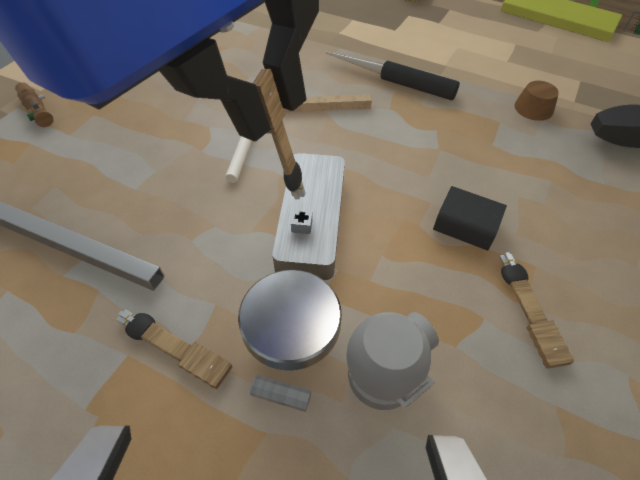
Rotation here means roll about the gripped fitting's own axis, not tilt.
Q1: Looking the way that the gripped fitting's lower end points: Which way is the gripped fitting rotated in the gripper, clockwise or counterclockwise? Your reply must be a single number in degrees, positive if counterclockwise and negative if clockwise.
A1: 25
